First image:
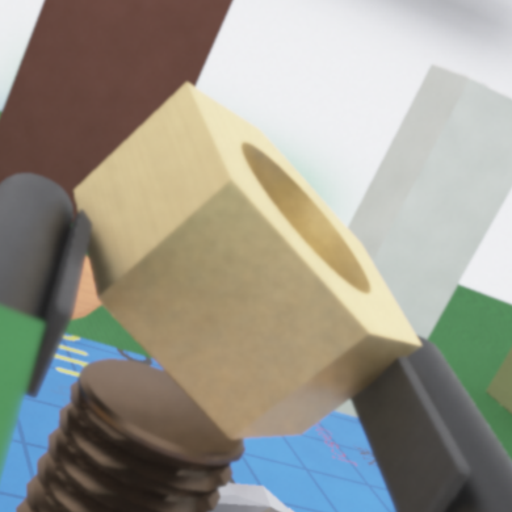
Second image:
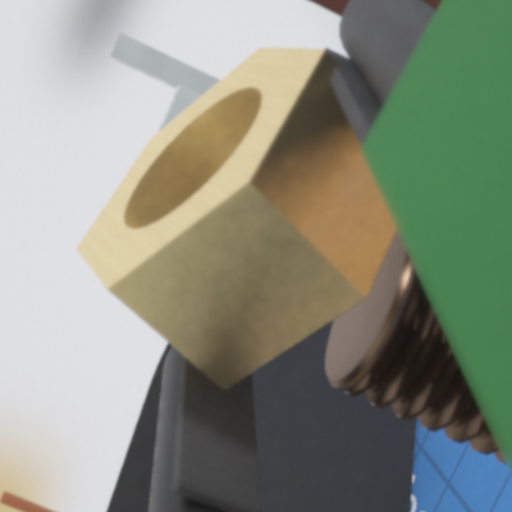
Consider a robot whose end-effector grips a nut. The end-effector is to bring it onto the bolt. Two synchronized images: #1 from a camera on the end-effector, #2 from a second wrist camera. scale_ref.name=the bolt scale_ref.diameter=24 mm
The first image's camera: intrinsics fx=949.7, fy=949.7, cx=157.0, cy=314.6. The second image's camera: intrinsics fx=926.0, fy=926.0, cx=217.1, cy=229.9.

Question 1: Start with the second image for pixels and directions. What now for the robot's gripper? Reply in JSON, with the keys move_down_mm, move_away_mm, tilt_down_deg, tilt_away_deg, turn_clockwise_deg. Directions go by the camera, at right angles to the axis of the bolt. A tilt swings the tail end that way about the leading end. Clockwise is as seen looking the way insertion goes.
{"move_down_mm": 1.8, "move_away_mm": -6.8, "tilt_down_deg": 18, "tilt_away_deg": 16, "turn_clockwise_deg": 0}
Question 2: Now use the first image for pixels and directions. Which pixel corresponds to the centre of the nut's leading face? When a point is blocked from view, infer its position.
(188, 316)
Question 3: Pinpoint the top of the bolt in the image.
(165, 402)
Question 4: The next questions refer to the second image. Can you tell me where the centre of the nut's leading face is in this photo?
(293, 256)
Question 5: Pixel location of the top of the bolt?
(363, 303)
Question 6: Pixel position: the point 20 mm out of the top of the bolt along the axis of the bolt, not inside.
(225, 240)
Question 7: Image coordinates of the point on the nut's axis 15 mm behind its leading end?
(219, 184)
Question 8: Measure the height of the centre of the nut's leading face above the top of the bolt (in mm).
9.7
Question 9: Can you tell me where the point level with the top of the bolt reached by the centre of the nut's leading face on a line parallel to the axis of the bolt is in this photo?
(356, 285)
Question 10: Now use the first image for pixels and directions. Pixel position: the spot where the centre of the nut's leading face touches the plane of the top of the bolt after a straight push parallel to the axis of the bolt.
(158, 379)
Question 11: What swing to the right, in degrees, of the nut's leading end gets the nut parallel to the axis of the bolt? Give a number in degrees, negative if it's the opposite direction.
23
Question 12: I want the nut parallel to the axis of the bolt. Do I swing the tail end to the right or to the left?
left
